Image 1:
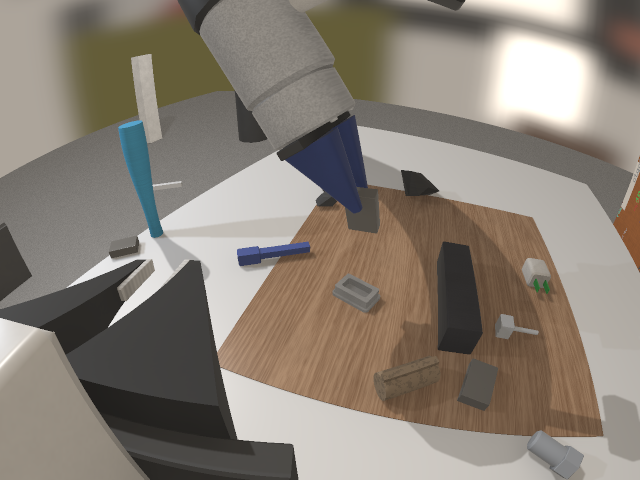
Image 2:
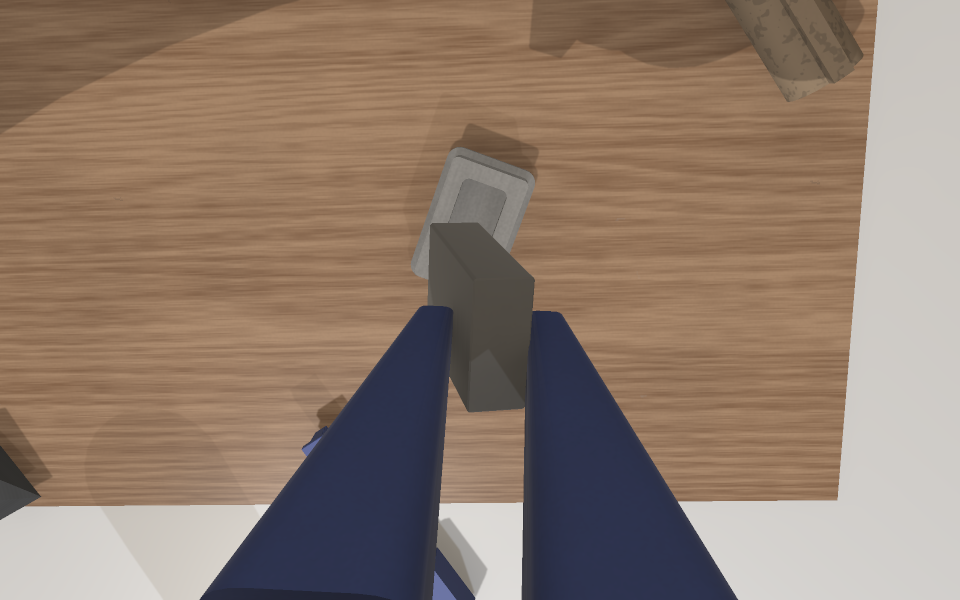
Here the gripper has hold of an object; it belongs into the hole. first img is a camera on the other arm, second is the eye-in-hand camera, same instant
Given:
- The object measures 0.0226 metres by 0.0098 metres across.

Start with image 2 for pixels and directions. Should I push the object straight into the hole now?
Not yet. Tilt the object's tail end 16.4° left and 5.9° up in the image, pivoting on its tip. Roll it 17.3° clockwise, as seen from its tail end. Then push it straight in.

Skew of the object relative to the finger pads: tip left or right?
left
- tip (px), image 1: (364, 226)
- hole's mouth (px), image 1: (357, 287)
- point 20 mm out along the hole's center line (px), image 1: (359, 270)
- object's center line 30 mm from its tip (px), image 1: (360, 197)
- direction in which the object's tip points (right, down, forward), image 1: [0.17, 0.65, 0.74]
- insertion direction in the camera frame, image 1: [-0.02, 0.82, 0.58]
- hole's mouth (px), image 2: (470, 229)
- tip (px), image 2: (452, 278)
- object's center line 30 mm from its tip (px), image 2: (492, 335)
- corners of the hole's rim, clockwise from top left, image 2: (464, 176), (508, 192), (476, 280), (433, 264)
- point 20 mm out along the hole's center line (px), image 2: (466, 241)
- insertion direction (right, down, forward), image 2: [0.04, -0.24, 0.97]
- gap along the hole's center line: 62.2 mm
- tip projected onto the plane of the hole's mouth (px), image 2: (468, 229)
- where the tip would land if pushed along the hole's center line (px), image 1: (357, 286)

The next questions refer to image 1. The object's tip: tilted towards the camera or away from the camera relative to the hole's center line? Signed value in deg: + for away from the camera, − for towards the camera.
15.3

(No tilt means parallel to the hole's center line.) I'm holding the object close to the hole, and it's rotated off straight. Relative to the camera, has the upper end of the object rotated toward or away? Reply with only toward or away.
toward
